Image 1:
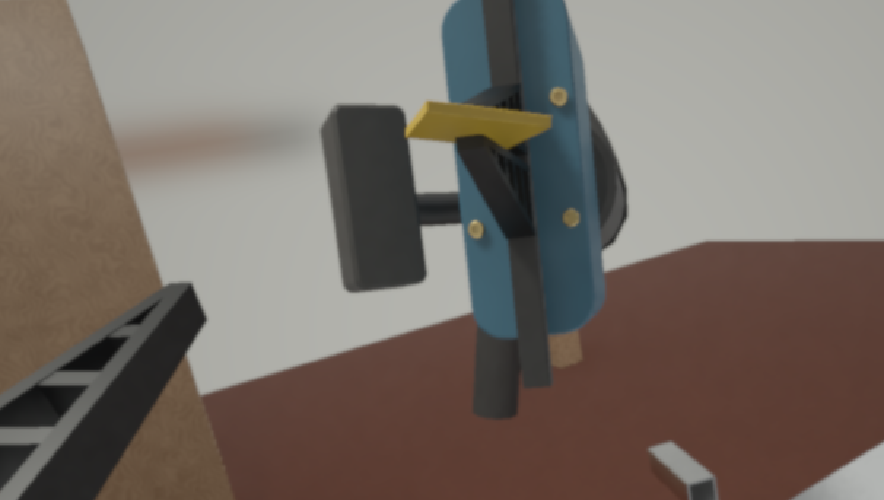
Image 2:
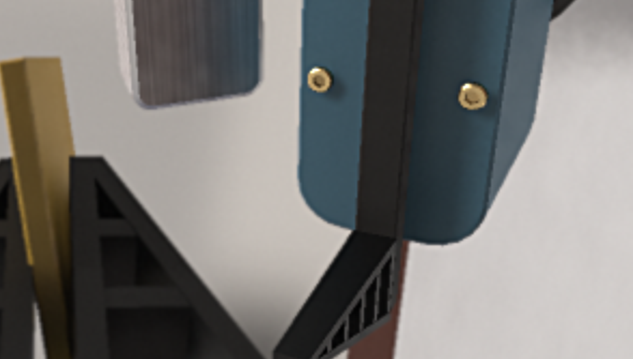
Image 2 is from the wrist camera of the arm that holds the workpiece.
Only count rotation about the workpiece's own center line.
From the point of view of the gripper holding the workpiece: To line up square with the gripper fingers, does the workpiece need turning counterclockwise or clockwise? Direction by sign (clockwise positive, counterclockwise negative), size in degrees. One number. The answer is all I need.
+8
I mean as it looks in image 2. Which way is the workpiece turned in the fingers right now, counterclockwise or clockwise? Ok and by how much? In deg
counterclockwise, 8°
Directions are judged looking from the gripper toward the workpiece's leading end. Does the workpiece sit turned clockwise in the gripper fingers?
no
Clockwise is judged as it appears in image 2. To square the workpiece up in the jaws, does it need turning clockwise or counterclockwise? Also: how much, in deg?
clockwise, 8°
